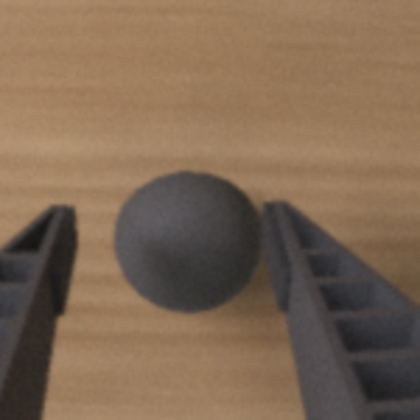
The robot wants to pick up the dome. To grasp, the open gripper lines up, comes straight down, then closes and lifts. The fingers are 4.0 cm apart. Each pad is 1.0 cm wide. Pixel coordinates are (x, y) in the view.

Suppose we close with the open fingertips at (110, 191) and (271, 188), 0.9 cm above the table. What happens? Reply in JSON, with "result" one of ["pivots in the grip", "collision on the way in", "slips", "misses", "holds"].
{"result": "slips"}
